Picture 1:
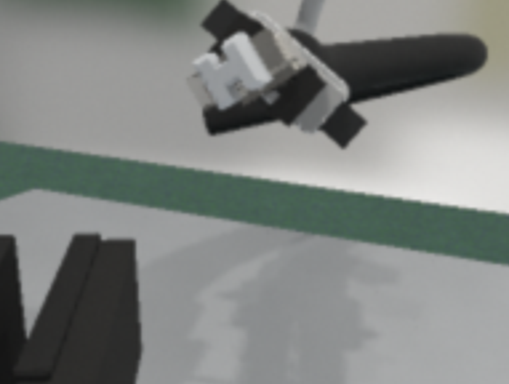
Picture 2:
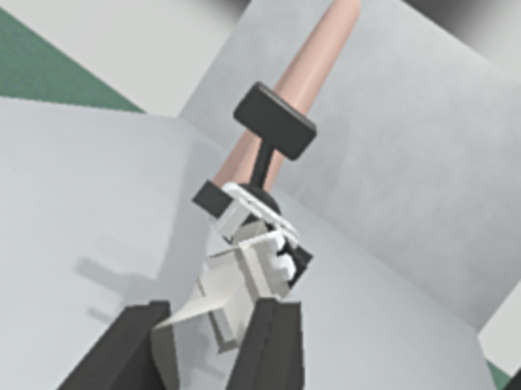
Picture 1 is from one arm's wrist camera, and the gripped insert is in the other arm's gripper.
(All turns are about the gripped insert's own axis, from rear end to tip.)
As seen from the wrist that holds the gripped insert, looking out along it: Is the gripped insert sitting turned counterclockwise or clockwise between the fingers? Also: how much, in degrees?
Counterclockwise, 18°

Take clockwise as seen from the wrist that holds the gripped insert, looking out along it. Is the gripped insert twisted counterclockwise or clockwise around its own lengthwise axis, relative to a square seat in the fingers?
Counterclockwise

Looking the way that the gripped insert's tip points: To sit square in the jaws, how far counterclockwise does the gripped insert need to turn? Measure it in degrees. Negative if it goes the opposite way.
-18
